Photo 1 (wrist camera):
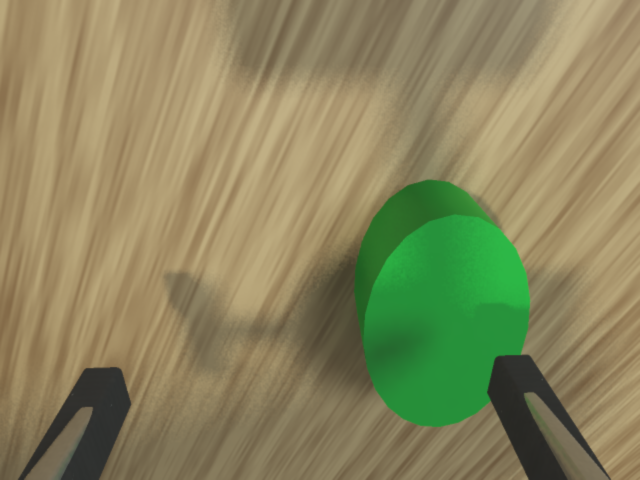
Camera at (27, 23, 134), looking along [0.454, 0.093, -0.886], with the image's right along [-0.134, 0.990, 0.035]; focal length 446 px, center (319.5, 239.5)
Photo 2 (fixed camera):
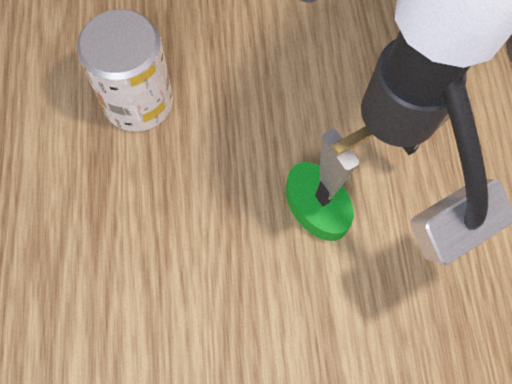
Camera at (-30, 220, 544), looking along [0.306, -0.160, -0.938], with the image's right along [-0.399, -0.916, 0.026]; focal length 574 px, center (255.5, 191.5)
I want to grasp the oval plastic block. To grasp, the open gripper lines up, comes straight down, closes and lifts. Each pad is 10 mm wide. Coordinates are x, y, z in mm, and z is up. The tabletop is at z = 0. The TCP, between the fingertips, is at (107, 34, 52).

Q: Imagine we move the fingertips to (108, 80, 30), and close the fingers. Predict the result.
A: The fingers miss it, and close on air.

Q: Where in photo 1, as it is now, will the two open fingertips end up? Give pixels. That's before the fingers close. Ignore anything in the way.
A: (311, 341) and (606, 332)

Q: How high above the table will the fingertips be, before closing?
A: 30 mm
